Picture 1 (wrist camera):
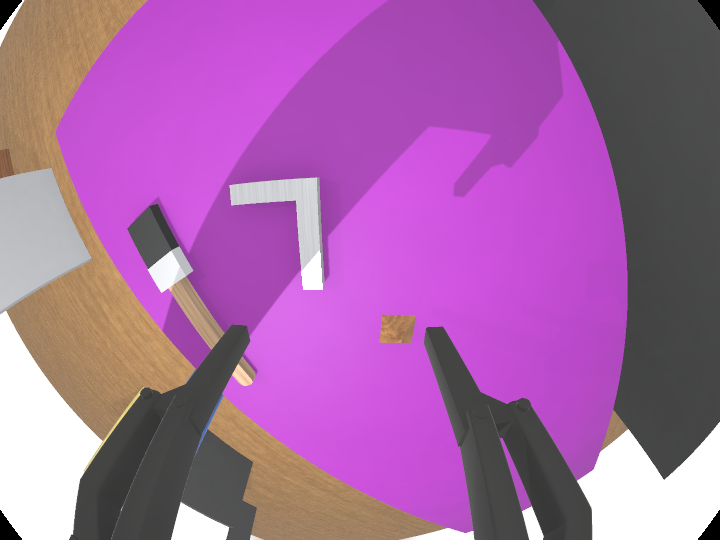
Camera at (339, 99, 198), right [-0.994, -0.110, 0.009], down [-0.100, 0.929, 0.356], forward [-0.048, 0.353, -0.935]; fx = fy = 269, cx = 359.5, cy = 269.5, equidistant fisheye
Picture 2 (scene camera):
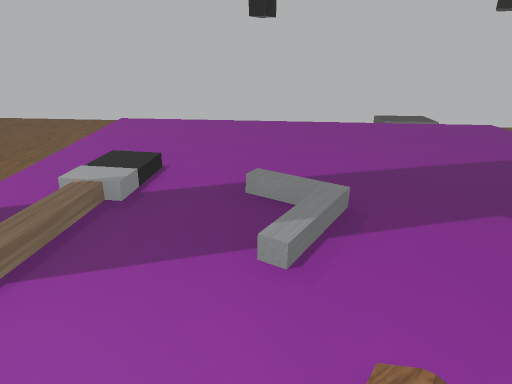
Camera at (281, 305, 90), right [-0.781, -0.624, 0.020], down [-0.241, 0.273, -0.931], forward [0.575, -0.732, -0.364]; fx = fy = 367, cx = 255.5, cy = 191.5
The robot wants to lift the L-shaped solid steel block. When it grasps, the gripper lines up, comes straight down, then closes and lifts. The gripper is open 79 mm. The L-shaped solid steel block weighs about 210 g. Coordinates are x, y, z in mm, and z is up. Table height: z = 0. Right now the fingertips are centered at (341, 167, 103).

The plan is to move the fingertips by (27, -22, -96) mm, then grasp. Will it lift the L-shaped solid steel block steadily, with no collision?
Yes

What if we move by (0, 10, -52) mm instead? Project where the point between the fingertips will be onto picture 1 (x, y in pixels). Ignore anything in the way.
(339, 300)

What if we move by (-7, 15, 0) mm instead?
(346, 364)

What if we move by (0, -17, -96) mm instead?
(346, 241)

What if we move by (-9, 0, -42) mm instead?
(356, 296)

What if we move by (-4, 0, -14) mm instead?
(344, 320)

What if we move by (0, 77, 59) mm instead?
(319, 527)

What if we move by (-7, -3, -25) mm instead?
(352, 305)

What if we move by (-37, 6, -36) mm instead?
(403, 313)
